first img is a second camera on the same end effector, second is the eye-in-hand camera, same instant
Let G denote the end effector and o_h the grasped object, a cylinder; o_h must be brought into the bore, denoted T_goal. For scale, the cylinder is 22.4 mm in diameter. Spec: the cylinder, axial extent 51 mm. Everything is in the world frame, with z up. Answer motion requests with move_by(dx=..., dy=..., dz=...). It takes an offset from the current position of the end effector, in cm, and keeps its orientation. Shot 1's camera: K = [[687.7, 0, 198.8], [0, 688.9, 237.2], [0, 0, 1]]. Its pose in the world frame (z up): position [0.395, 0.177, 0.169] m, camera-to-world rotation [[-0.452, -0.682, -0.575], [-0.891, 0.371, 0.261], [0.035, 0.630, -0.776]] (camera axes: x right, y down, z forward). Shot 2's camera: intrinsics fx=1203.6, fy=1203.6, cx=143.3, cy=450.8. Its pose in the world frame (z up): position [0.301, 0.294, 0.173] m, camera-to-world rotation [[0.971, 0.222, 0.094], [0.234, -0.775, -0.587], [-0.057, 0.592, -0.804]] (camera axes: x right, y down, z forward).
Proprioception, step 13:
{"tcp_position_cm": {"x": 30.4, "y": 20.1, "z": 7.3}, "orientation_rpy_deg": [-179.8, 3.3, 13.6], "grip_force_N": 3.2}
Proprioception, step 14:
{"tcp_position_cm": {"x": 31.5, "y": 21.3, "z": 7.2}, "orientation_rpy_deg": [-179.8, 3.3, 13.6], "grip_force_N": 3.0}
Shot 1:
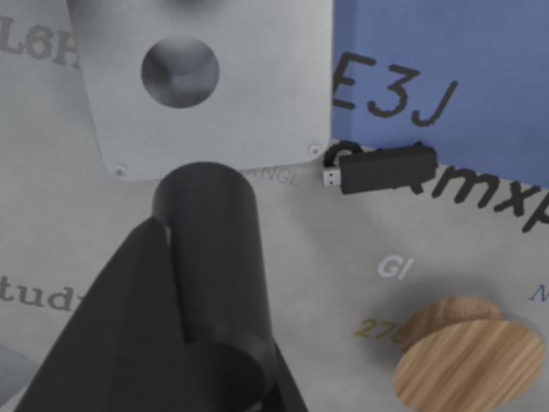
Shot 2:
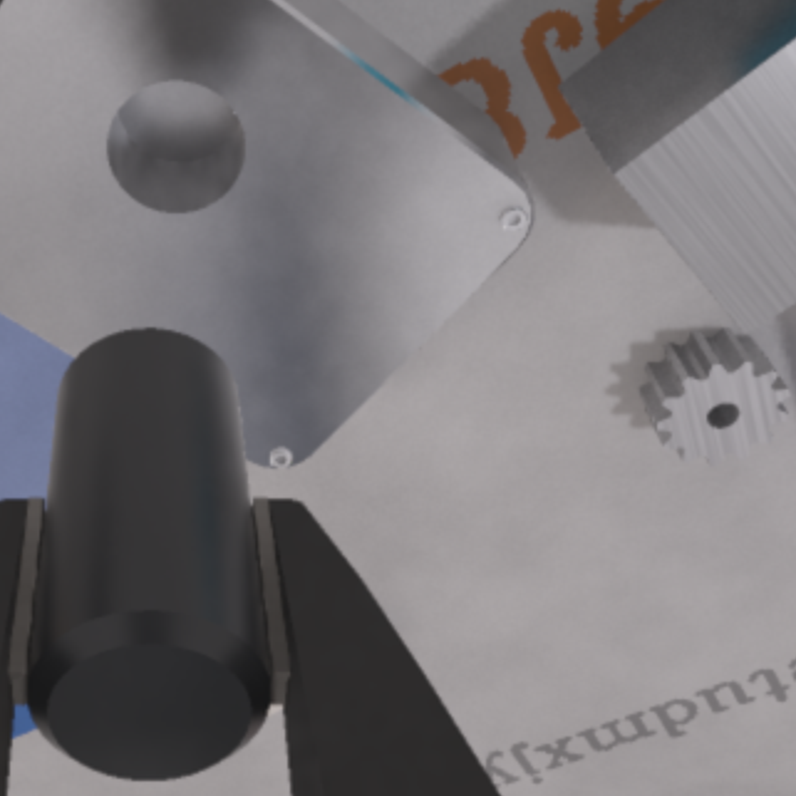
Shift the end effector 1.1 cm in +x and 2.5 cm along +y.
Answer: move_by(dx=1.1, dy=2.5, dz=0.0)
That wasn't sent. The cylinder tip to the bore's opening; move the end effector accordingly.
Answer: move_by(dx=0.0, dy=0.5, dz=-6.7)
